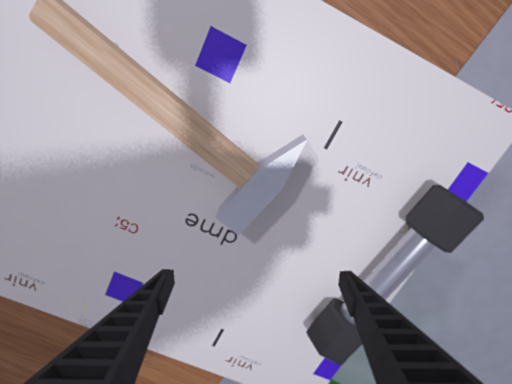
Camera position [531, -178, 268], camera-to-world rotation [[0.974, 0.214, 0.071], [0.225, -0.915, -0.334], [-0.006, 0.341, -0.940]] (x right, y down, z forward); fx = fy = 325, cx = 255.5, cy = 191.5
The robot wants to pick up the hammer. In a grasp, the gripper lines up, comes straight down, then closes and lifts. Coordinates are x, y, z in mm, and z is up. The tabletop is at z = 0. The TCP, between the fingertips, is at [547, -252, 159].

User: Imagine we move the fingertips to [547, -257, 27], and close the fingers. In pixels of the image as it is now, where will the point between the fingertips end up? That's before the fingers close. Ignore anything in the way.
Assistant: [255, 184]

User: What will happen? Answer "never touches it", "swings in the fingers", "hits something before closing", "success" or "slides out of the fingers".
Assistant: never touches it
